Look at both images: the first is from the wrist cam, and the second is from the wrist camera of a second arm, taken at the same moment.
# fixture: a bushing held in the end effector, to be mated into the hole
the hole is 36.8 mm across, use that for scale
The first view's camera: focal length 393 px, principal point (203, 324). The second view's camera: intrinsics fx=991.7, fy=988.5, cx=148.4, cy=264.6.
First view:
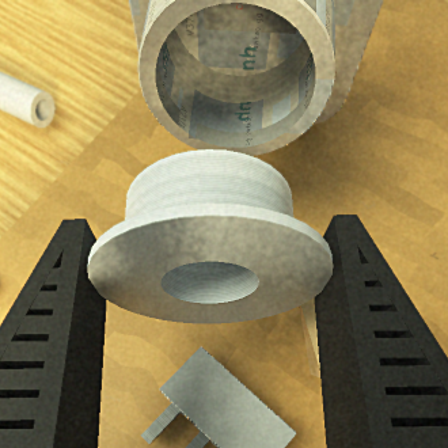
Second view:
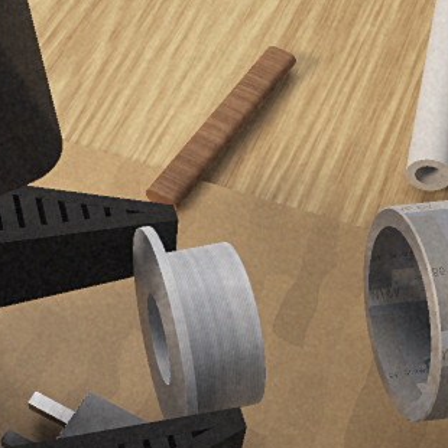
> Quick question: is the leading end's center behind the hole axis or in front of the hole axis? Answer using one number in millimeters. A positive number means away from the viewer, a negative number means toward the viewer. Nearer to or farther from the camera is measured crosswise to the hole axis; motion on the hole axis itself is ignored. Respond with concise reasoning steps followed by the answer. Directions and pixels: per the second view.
The second view: leading end at (239, 322), hole at (397, 314)
The first view: leading end at (209, 210), hole at (233, 88)
Let g be the gap along the axis, d the offset away from the second view's camera, and s the offset downward in the second view
s ≈ -1.8 mm
In the second view it looks 31.8 mm out along the axis: 0.95 g + 0.32 d = 31.8
In the first view it looks -2.7 mm across the axis (right is positive): -0.49 d + 0.87 s = -2.7
Solving: g = 32.7 mm, d = 2.3 mm
Answer: +2.3
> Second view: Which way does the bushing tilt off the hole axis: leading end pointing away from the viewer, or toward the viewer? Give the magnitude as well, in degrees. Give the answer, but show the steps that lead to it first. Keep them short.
If it were straight, the bushing would be seen about 80° from end-on
It's seen about 77° from end-on
Its tail end leans 80 - 77 = 3° toward the viewer, so its leading end points away from the viewer
Answer: away, 3°
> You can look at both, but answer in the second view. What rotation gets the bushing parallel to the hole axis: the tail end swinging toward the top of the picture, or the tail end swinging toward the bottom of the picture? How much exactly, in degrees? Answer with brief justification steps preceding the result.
Leading end at (239, 322)
10 mm back along its center line: (192, 332)
If it were straight, that would be at (191, 328)
The difference has a component of 4.0 px toward the bottom of the picture
At about 4.86 px/mm, that's 4.0 / 4.86 = 0.8 mm
Its tail end leans asin(0.8 / 10) = 5° that way, so its leading end points toward the top of the picture
Answer: up, 5°
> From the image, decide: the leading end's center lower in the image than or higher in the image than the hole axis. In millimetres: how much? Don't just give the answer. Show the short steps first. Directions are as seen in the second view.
Leading end at (239, 322), hole at (397, 314)
Gap along the axis ≈ 32.7 mm
Pushed straight in, it lands at (392, 305)
Its miss has a component of 8.8 px toward the top of the picture
Scale that way ≈ 4.8 px/mm
Offset = 8.8 / 4.8 = 1.8 mm
Answer: higher, 1.8 mm
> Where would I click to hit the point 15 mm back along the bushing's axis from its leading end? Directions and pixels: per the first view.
(209, 274)
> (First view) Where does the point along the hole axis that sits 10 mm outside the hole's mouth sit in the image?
(230, 122)
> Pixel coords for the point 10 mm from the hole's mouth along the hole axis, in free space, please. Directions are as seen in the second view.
(350, 319)
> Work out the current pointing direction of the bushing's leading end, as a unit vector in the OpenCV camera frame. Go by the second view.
[0.97, -0.18, 0.15]
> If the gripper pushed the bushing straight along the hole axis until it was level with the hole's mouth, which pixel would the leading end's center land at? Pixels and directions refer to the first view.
(221, 92)
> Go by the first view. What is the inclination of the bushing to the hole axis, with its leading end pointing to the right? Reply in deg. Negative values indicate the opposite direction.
-6
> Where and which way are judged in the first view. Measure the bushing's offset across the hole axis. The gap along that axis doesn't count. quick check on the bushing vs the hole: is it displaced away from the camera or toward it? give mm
away from the camera, 1.2 mm
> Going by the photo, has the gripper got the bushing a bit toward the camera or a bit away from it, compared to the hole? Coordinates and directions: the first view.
A bit away from the camera, 1.2 mm.
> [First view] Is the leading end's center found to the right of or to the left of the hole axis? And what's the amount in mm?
left, 2.7 mm
